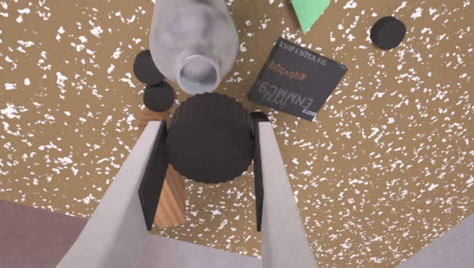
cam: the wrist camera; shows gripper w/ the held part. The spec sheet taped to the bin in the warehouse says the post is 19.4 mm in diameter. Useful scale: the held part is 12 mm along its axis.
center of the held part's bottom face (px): [212, 127]
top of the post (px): [198, 76]
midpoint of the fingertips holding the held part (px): [211, 137]
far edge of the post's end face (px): [201, 95]
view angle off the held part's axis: 36°
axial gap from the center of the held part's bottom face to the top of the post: 46.2 mm
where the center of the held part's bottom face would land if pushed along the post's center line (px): [202, 61]
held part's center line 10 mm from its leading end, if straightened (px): [215, 149]
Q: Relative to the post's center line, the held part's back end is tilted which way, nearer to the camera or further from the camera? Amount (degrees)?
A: nearer, 2°
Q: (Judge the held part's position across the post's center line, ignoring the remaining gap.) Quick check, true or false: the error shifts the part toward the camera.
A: True
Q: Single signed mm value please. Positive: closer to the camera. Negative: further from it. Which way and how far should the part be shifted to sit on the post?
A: -6.7
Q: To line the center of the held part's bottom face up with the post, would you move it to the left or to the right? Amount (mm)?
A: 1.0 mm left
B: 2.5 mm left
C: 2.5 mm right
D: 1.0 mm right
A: B
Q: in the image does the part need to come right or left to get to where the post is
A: left
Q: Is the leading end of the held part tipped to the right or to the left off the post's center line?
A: right
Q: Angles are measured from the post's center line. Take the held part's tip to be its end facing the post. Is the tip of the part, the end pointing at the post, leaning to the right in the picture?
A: Yes
